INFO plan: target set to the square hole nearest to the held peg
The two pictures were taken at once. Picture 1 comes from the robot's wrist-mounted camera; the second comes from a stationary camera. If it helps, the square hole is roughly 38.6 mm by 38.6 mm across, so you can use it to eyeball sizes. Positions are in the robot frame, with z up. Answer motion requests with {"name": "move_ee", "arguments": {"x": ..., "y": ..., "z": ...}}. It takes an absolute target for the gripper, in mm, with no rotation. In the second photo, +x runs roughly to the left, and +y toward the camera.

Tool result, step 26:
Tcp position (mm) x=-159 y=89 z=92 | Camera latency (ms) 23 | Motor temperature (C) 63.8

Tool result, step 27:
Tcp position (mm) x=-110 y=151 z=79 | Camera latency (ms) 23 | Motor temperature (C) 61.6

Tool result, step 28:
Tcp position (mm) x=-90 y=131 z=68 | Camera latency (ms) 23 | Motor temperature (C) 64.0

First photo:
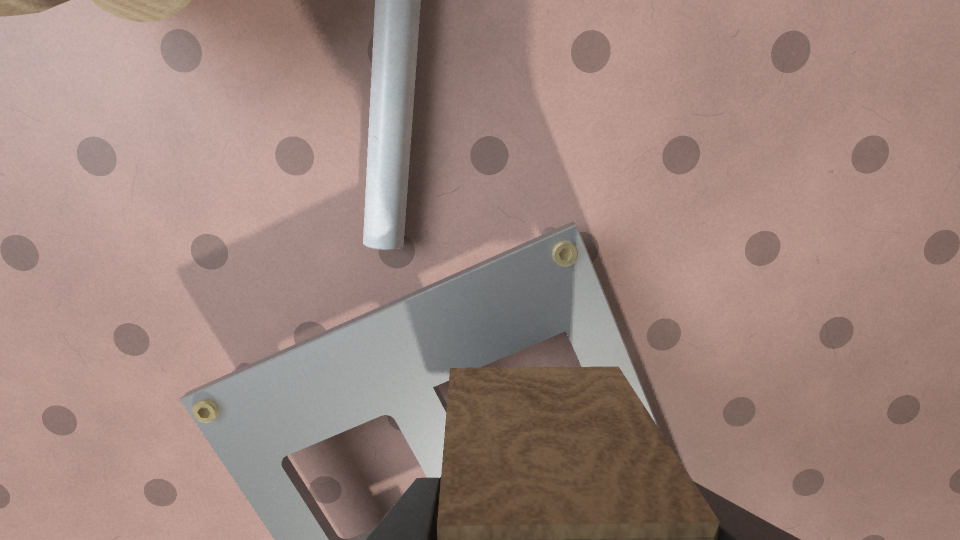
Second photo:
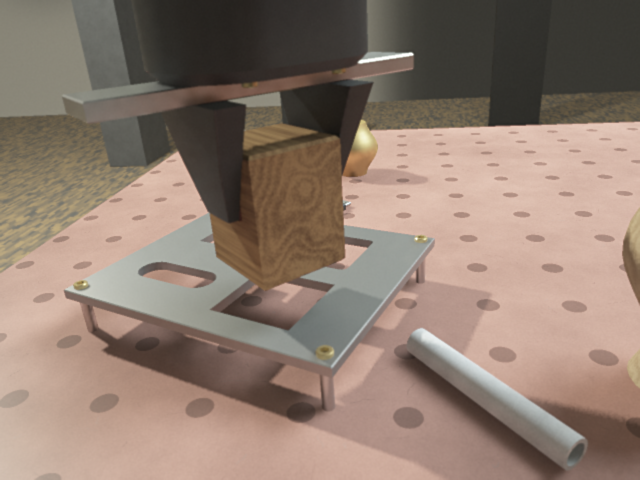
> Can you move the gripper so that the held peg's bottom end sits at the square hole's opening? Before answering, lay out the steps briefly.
Now at x=-90 y=131 z=68
Move by x=5 y=-4 z=-19
x: -90 + 5 = -85
y: 131 - 4 = 127
z: 68 - 19 = 49
Final answer: {"name": "move_ee", "arguments": {"x": -85, "y": 127, "z": 49}}

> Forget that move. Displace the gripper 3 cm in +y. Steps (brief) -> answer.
Now at x=-90 y=131 z=68
Move by x=0 y=30 z=0
x: -90 + 0 = -90
y: 131 + 30 = 161
z: 68 + 0 = 68
Final answer: {"name": "move_ee", "arguments": {"x": -90, "y": 161, "z": 68}}

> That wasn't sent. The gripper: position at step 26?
x=-159 y=89 z=92
